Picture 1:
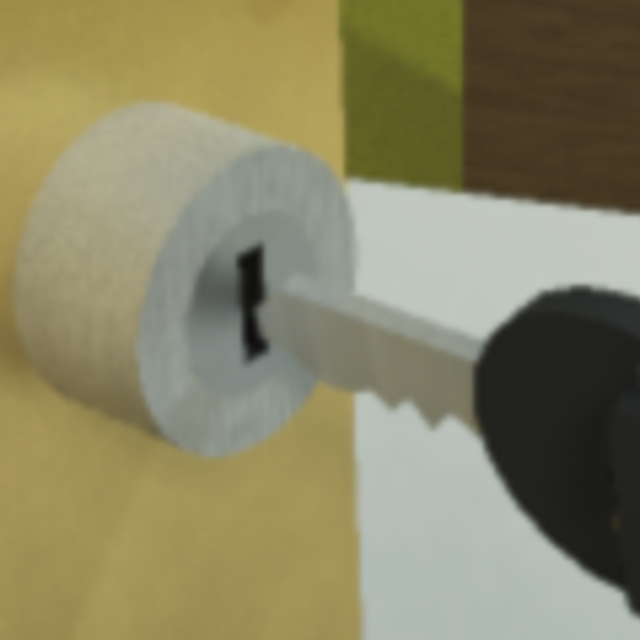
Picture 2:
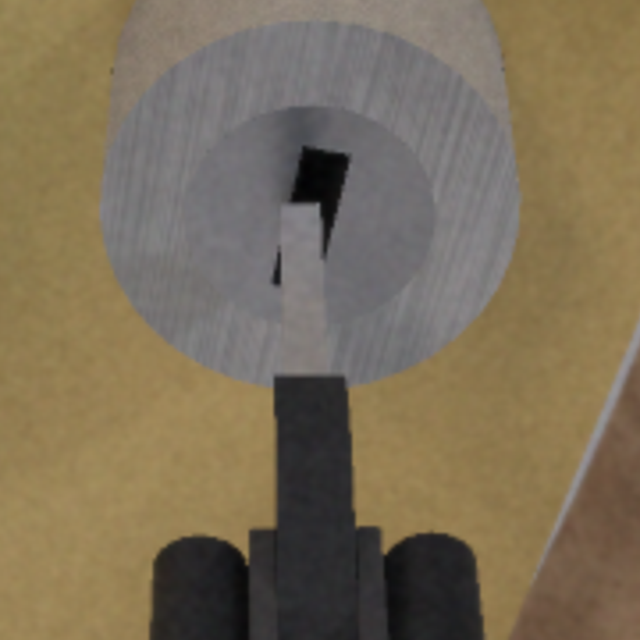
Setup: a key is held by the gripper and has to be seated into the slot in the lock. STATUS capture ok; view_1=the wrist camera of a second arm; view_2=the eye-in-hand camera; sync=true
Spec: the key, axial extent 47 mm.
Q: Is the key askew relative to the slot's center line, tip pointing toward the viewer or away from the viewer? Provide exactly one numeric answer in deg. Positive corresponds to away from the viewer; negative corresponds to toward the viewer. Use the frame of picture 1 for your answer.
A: -1
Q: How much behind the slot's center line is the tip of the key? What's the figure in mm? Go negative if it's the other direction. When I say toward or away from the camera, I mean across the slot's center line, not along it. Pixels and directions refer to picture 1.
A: -0.5
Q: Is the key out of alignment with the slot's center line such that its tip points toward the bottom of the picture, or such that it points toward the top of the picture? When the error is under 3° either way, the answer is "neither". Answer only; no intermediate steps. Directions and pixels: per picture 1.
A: neither
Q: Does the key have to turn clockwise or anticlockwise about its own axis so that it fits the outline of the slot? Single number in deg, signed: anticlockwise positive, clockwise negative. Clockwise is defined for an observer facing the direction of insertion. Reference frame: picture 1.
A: -12
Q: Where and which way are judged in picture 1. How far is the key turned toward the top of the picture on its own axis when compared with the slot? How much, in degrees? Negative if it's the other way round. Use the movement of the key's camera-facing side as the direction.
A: -12
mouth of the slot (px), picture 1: [252, 304]
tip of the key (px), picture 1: [268, 316]
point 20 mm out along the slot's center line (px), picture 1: [456, 383]
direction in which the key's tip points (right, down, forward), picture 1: [-0.81, -0.34, 0.48]
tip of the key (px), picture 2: [299, 241]
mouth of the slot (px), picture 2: [309, 221]
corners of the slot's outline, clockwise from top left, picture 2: [302, 145], [351, 154], [316, 292], [270, 284]
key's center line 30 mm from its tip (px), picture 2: [310, 599]
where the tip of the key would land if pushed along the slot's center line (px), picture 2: [299, 219]
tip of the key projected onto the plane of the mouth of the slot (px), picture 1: [247, 307]
